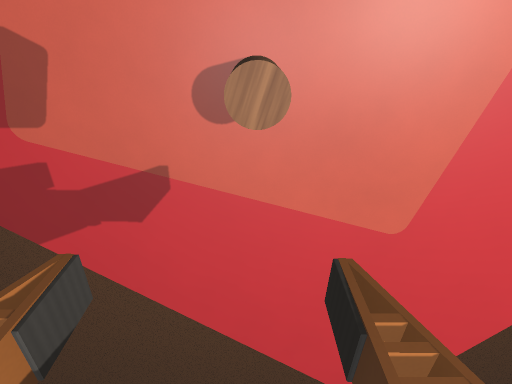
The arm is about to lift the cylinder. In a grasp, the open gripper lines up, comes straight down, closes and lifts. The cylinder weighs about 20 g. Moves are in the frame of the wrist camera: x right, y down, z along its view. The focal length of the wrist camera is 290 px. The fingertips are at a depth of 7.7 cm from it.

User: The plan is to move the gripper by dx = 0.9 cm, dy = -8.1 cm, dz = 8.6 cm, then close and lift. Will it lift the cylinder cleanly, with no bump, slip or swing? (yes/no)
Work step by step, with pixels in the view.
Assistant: Open fingertips: (193, 88) and (307, 91)
Their height above the table: 1.5 cm
Way in: clear.
The fingers overlap it by 2.2 cm from their tips.
Width at the pads: 3.3 cm
Once gripped, the pads press on it head-on.
Weight: about 20 g
Center of mass: (257, 90), 0.0 cm horizontally from the middle of where it's gripped
The pads can hold that.
Answer: yes

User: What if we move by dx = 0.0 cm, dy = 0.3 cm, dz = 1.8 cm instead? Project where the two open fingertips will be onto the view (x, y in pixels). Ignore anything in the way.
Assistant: (119, 269) and (314, 272)
